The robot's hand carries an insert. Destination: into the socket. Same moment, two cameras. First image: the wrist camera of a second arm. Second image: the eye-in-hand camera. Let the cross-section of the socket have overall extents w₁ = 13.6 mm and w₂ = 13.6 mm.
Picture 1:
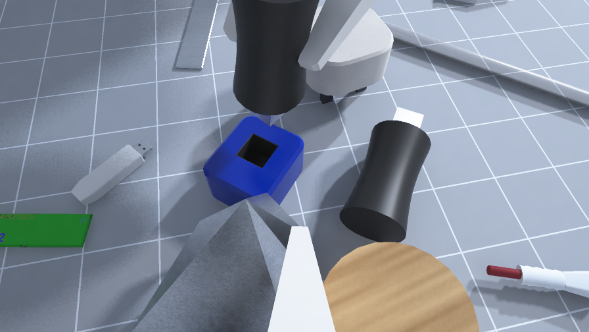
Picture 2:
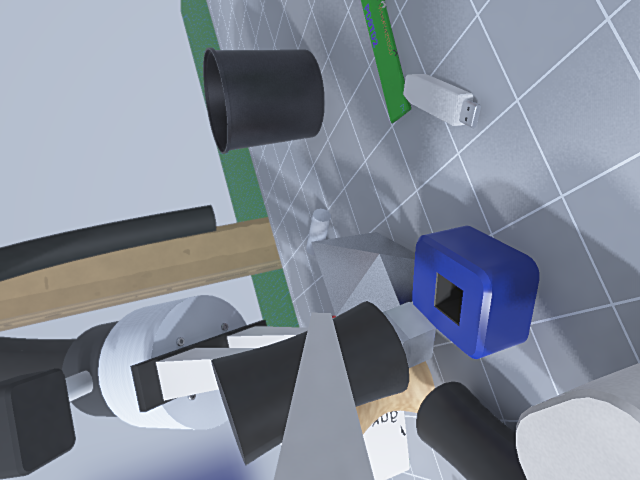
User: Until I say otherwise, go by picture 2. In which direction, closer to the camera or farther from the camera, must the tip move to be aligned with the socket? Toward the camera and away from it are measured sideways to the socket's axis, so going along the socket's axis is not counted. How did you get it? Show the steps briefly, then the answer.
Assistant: Picture 2: tip at (421, 329), socket at (447, 298)
Picture 1: tip at (268, 109), socket at (257, 150)
Let g be the gap along the axis, d the offset away from picture 2's camera, and s the offset downward in picture 2
s ≈ 7.0 mm
In picture 2 it looks 10.6 mm out along the axis: 0.83 g + 0.56 d - 0.01 s = 10.6
In picture 1 it looks 16.6 mm out along the axis: 0.57 g - 0.82 d + 0.01 s = 16.6
Solving: g = 18.0 mm, d = -7.6 mm
Answer: farther
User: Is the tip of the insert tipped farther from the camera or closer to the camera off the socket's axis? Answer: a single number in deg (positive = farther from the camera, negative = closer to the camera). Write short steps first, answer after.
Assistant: If it were straight, the insert would be seen about 60° from end-on
It's seen about 63° from end-on
Its rear end leans 63 - 60 = 3° farther from the camera, so its tip points closer to the camera
Answer: -3
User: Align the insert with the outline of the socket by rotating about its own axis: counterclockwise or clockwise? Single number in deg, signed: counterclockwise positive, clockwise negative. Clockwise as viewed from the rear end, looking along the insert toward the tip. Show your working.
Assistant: Across its tip, its midline runs from (410, 316) to (434, 342)
Matched to the socket, that would run from (410, 319) to (434, 340)
So it's rolled about 9° clockwise
Answer: 9
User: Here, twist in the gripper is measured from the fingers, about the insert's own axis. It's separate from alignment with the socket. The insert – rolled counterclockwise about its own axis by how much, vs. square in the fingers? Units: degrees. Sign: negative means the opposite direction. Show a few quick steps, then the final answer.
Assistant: Across its tip, its midline runs from (410, 316) to (434, 342)
Square in the fingers, that would run from (410, 319) to (434, 340)
So it's rolled about 9° clockwise
Answer: -9
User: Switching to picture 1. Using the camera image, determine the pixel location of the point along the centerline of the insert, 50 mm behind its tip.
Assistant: (274, 10)
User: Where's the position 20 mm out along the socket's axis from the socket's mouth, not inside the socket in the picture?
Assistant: (253, 122)
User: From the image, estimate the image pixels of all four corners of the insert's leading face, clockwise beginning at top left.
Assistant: (247, 110), (266, 93), (289, 109), (269, 126)
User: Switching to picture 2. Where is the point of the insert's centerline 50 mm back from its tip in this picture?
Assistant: (274, 391)
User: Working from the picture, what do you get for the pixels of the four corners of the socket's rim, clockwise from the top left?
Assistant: (437, 273), (462, 291), (458, 325), (434, 305)
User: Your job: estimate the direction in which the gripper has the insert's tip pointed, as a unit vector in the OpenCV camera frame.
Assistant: [0.90, -0.28, 0.33]
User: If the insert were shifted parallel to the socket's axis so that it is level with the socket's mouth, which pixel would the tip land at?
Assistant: (467, 314)
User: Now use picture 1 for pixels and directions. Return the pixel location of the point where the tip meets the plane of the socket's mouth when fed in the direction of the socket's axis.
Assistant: (270, 135)
